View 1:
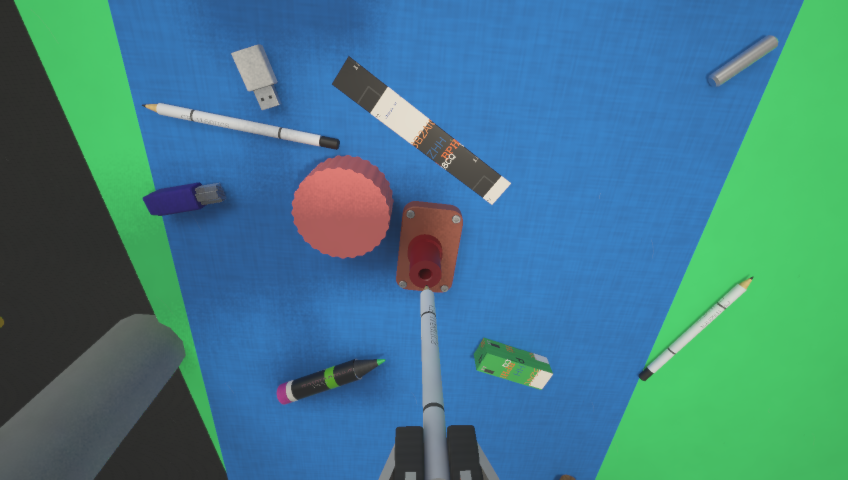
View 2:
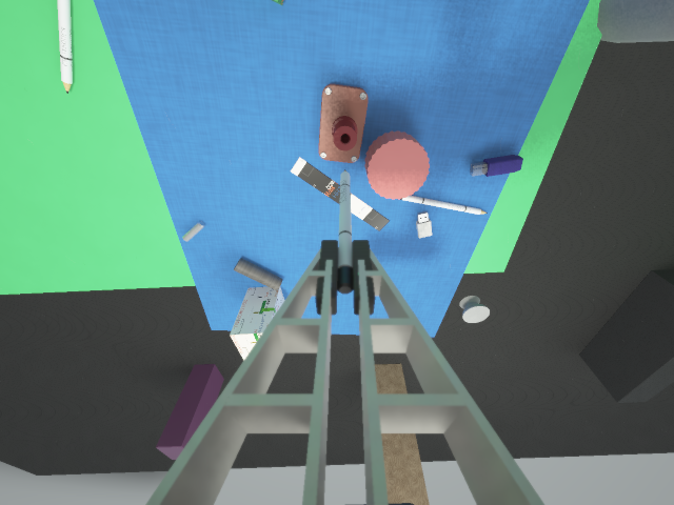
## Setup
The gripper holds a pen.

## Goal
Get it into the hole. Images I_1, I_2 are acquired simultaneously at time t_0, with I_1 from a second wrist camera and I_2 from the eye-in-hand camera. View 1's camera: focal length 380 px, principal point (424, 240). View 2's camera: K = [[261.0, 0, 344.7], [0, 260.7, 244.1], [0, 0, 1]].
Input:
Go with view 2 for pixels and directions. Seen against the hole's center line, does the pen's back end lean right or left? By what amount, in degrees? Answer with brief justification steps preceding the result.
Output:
Leading end at (345, 170)
50 mm back along its center line: (345, 202)
If it were straight, that would be at (346, 197)
The difference has a component of 1.6 px left
At about 1.57 px/mm, that's 1.6 / 1.57 = 1.0 mm
Its back end leans asin(1.0 / 50) = 1° that way, so its leading end points right
So: left, 1 degree
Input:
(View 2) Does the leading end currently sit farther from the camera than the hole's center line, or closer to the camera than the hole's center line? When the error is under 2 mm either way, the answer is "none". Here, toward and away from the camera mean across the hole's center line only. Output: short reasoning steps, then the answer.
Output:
View 2: leading end at (345, 170), hole at (345, 138)
View 1: leading end at (426, 285), hole at (425, 274)
Let g be the gap along the axis, d the offset away from view 2's camera, and s the offset to the right in view 2
s ≈ -1.3 mm
In view 2 it looks 22.8 mm out along the axis: 0.24 g + 0.97 d + 0.01 s = 22.8
In view 1 it looks 5.6 mm out along the axis: 0.52 g - 0.85 d + 0.04 s = 5.6
Solving: g = 35.1 mm, d = 14.8 mm
So: farther
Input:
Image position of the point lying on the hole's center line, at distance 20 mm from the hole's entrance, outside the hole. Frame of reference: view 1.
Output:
(425, 292)
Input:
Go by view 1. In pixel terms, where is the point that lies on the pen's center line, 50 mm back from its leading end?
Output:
(429, 344)
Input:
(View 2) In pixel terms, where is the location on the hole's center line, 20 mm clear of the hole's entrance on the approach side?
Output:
(345, 145)
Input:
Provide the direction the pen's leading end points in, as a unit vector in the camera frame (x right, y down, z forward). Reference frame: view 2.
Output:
[0.00, -0.64, 0.77]
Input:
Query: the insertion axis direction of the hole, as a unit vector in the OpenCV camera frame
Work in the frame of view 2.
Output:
[-0.02, -0.59, 0.81]
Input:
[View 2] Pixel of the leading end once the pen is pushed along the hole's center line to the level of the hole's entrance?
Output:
(344, 156)
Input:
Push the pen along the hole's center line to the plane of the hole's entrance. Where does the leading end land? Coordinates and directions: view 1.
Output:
(426, 254)
